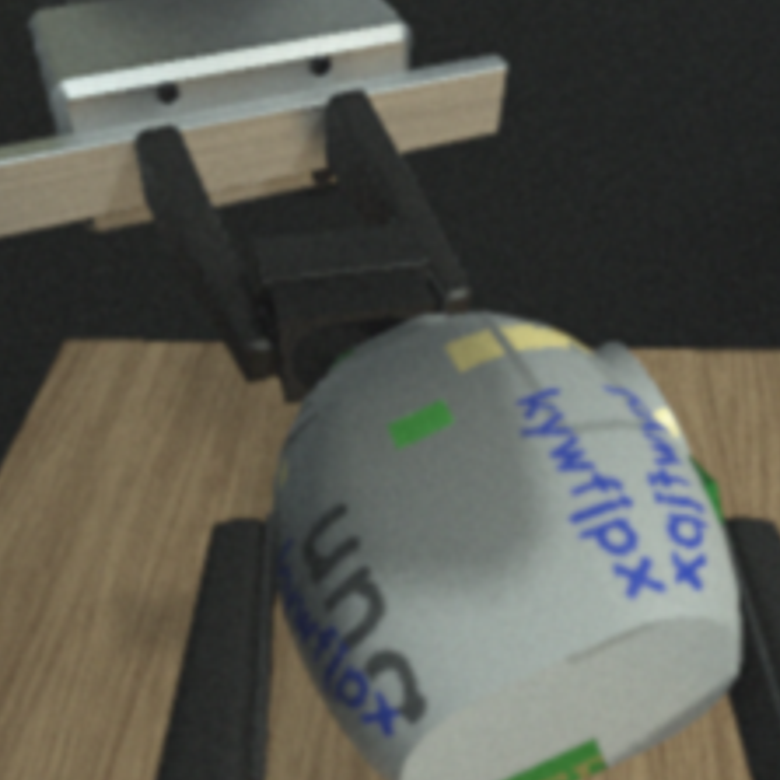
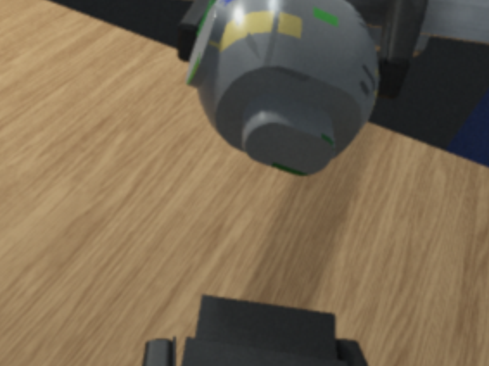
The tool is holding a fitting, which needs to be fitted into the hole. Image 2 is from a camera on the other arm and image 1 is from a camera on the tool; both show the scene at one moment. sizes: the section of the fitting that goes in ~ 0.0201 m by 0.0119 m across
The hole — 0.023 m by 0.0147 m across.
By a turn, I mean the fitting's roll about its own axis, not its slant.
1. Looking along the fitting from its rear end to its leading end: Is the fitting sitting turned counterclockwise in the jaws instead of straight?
Yes

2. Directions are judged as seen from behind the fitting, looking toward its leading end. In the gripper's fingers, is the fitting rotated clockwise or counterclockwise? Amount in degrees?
21.8° counterclockwise

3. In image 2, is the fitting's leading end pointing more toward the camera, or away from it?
Toward
